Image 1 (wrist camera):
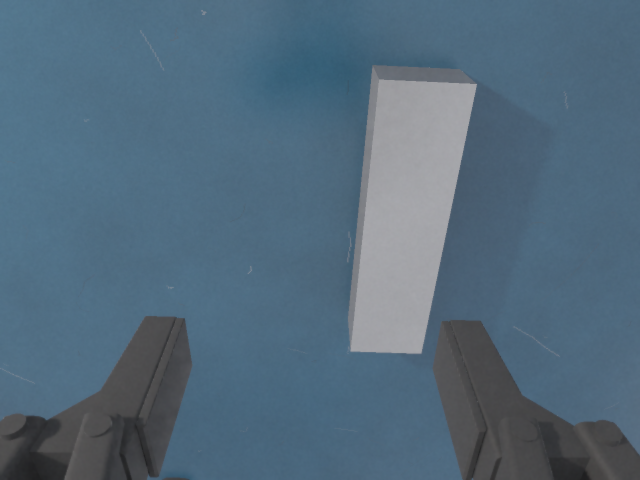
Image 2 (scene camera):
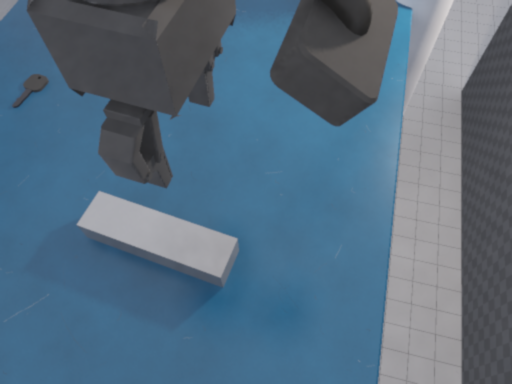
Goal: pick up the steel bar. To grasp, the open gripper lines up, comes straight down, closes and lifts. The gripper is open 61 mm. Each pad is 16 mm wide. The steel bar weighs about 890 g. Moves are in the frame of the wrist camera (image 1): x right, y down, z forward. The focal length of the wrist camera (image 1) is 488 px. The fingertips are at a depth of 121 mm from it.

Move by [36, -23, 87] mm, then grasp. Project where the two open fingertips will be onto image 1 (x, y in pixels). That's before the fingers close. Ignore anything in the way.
[328, 245] and [471, 247]

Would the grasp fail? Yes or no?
Yes

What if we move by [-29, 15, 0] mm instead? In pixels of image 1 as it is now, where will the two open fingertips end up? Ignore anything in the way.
[70, 403] and [318, 405]

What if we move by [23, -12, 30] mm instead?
[289, 282] and [488, 284]

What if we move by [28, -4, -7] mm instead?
[302, 332] and [564, 335]

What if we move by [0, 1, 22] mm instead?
[209, 328] and [418, 330]

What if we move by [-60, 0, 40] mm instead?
[40, 316] and [226, 318]
